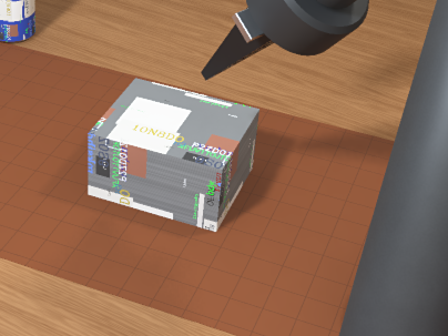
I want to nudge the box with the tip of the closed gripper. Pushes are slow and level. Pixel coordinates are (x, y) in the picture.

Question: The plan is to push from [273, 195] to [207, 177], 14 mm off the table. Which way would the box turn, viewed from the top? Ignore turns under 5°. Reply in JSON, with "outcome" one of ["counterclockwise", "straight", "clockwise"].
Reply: {"outcome": "straight"}
